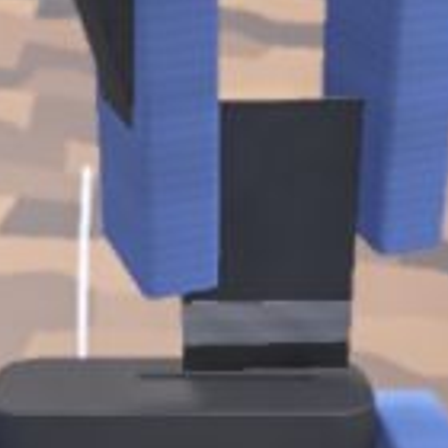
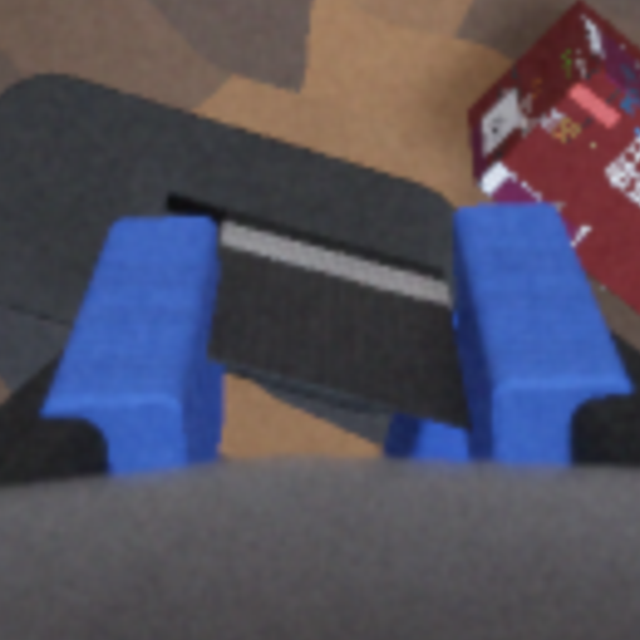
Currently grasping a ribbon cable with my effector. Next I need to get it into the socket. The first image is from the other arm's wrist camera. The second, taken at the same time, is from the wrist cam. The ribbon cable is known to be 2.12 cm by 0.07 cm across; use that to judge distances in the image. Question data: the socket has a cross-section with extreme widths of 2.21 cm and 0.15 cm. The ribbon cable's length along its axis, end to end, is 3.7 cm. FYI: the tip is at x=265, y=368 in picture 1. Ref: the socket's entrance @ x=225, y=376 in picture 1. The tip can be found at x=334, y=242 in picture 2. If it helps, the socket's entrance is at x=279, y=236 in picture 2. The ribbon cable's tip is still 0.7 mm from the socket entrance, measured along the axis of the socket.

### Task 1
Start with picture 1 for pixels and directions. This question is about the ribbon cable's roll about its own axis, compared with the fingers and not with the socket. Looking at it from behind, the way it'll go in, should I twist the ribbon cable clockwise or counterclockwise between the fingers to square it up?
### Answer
counterclockwise
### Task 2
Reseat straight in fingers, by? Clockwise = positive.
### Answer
-18°
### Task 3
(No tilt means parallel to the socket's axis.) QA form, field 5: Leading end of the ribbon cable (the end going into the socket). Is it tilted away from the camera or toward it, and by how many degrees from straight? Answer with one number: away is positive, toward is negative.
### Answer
16°
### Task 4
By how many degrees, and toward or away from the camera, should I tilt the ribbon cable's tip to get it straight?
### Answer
16 degrees, toward the camera.
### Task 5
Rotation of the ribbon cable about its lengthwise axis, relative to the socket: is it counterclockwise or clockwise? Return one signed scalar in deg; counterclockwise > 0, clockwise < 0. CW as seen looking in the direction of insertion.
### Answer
2
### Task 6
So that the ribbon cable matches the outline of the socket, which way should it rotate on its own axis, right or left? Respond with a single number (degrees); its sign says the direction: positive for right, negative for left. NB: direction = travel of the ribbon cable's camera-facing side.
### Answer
-2
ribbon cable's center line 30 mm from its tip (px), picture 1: x=270, y=152
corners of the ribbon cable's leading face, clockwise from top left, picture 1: x=184, y=368, x=346, y=365, x=346, y=367, x=184, y=371
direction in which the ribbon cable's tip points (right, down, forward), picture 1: [0.01, 0.90, 0.44]
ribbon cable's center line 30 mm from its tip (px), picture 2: x=336, y=360
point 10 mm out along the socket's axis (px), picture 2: x=287, y=240
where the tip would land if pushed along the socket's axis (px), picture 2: x=333, y=242
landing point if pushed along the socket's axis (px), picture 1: x=265, y=373
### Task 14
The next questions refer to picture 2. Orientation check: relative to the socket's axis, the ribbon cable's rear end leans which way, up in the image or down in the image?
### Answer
down
